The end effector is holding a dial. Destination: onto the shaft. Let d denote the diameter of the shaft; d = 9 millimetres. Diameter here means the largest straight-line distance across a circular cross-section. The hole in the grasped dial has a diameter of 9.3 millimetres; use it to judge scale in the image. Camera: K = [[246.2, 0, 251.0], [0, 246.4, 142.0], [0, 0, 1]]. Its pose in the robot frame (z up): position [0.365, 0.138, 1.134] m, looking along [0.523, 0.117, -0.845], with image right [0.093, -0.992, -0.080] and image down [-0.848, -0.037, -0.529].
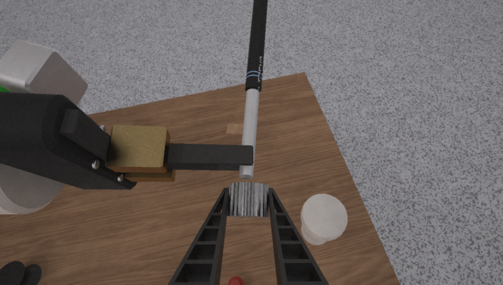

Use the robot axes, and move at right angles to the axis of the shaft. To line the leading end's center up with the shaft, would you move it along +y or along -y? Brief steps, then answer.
Move right ≈ -2.2 mm, along [0.03, -0.99, -0.13]
Move to the far side ≈ 1.8 mm, along [0.20, 0.13, -0.97]
y: -2.2 × -0.99 + 1.8 × 0.13 = 2.4 mm
So: +y
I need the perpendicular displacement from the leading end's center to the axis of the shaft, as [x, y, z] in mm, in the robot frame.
[0.3, 2.4, -1.5]
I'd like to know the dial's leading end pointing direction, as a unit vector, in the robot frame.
[0.98, 0.05, 0.21]
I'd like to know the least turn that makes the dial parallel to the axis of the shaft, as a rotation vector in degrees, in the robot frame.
[1, 0, -3]
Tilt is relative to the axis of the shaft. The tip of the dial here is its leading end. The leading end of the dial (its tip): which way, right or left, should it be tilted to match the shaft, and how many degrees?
Right, 3°
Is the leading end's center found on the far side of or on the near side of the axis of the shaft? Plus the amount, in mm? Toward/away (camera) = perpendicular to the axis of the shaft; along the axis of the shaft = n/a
Can't tell exactly from this view: probably between 4.0 mm to the near side and 9.0 mm to the far side. A closer look or another angle would help.
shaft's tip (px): [245, 178]
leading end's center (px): [248, 185]
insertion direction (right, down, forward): [0.08, -0.94, 0.34]
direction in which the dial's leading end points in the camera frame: [0.03, -0.94, 0.34]
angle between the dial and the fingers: 47°
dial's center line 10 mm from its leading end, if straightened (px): [247, 202]
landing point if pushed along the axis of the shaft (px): [249, 178]
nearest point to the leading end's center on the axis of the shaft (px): [245, 186]
